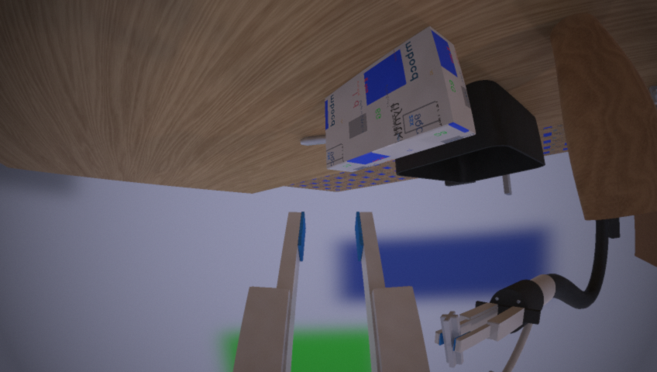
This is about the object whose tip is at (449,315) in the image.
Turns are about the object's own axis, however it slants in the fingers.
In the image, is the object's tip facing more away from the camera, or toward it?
toward
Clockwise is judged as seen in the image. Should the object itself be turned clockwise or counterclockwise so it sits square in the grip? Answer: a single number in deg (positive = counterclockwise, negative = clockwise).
-18.2
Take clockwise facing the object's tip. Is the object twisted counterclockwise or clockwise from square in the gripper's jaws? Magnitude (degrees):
18.2 degrees counterclockwise
